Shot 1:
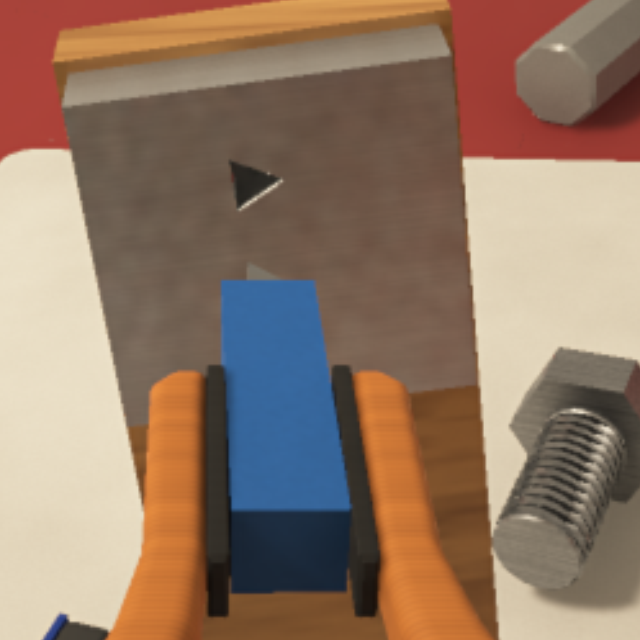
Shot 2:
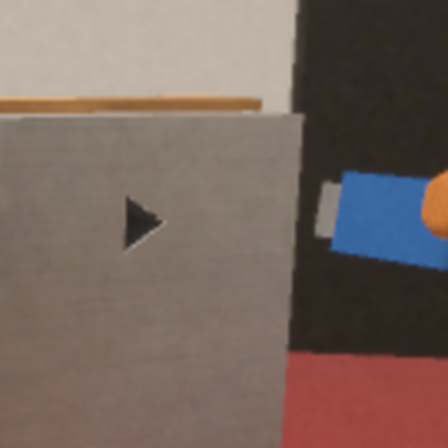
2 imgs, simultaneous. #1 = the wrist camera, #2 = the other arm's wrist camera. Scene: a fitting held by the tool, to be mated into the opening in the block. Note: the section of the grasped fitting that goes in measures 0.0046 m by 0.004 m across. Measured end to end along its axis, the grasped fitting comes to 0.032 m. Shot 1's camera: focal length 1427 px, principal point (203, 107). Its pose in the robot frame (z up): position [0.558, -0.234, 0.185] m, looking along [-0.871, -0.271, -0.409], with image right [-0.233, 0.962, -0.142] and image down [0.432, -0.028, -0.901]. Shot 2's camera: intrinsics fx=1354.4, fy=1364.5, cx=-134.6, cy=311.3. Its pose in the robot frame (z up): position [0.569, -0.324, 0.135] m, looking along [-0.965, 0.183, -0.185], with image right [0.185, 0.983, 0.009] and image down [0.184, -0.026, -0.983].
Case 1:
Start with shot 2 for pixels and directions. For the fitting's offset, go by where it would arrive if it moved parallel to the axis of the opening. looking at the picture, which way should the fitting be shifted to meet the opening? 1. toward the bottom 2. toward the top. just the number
1

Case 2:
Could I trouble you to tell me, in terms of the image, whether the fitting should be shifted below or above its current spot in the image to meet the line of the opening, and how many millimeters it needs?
Below, 4.3 mm

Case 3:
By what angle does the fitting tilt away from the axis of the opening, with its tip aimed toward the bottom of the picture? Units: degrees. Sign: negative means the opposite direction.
1

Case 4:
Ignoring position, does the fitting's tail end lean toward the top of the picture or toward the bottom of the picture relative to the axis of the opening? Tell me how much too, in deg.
1° up

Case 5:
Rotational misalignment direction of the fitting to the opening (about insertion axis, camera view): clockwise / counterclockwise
clockwise

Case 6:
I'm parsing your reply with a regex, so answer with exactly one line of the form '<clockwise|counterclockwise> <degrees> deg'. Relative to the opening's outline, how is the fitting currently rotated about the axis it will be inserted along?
clockwise 8 deg
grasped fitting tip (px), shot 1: (263, 285)
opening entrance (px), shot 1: (249, 184)
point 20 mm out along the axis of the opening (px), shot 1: (257, 288)
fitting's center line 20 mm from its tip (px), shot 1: (278, 432)
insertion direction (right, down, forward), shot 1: [0.00, -0.41, 0.91]
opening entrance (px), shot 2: (139, 223)
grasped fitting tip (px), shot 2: (329, 210)
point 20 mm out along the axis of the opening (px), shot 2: (269, 248)
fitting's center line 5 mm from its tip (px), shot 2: (372, 216)
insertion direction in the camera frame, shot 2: [-0.42, -0.17, 0.89]
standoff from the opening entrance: 26.4 mm
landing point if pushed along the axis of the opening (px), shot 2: (147, 183)
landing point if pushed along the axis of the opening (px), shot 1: (252, 146)

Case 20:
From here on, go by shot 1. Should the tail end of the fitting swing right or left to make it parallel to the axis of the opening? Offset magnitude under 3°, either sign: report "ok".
ok
